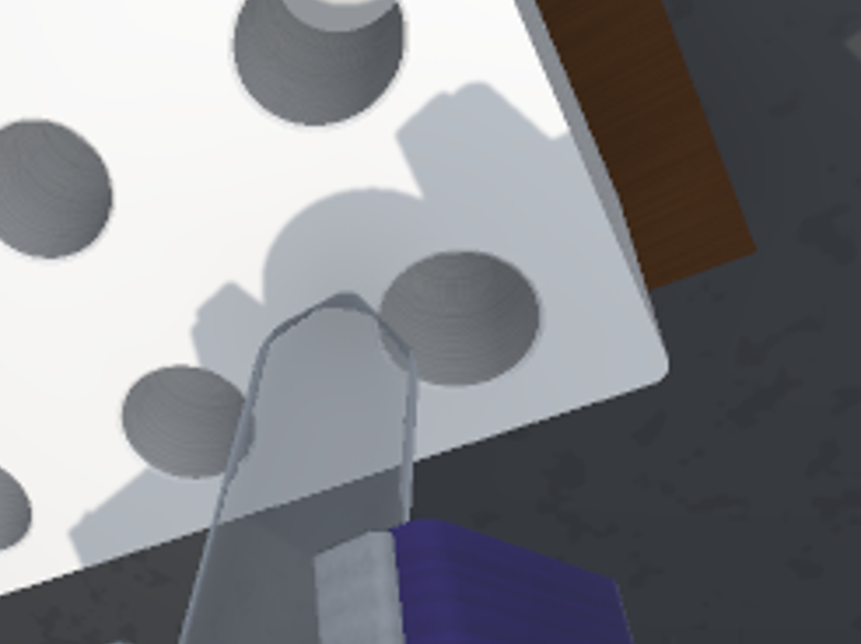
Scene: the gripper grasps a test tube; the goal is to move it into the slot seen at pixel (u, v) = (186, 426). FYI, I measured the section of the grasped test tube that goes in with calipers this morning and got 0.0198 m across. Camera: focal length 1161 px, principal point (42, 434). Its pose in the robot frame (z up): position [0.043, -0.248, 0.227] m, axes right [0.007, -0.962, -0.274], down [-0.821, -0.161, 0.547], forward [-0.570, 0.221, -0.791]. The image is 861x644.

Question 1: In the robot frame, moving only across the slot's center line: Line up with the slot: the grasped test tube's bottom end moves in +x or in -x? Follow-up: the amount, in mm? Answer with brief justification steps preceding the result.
Move right ≈ -18.0 mm, along [-0.09, -1.00, 0.00]
Move away from the camera ≈ 25.9 mm, along [-1.00, 0.09, 0.00]
x: -18.0 × -0.09 + 25.9 × -1.0 = -24.3 mm
So: -x, 24.3 mm

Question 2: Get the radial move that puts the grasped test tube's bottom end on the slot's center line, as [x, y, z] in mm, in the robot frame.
[-24.1, 20.2, 0.0]

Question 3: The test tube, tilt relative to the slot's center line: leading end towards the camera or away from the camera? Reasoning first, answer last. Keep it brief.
If it were straight, the test tube would be seen about 27° from end-on
It's seen about 30° from end-on
Its tail end leans 30 - 27 = 3° away from the camera, so its leading end points towards the camera
So: towards

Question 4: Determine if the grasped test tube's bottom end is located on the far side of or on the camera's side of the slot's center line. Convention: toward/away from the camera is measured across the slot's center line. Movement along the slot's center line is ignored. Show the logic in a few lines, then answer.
Leading end at (346, 307), slot at (186, 426)
Gap along the axis ≈ 1.2 mm
Pushed straight in, it lands at (347, 303)
Its miss has a component of 154.9 px towards the camera
Scale that way ≈ 5.99 px/mm
Offset = 154.9 / 5.99 = 25.9 mm
So: camera's side

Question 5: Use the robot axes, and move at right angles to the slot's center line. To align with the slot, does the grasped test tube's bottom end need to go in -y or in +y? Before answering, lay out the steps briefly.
Move right ≈ -18.0 mm, along [-0.09, -1.00, 0.00]
Move away from the camera ≈ 25.9 mm, along [-1.00, 0.09, 0.00]
y: -18.0 × -1.0 + 25.9 × 0.09 = 20.3 mm
So: +y

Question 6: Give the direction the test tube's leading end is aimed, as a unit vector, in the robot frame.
[0.04, -0.01, -1.00]

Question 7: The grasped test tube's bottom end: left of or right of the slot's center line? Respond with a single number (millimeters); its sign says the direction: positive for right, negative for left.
18.0

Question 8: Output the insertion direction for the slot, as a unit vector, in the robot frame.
[0.00, 0.00, -1.00]
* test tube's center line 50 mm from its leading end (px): (306, 548)
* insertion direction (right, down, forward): [0.27, -0.55, 0.79]
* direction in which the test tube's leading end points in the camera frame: [0.28, -0.58, 0.77]
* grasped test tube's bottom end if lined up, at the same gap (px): (184, 430)
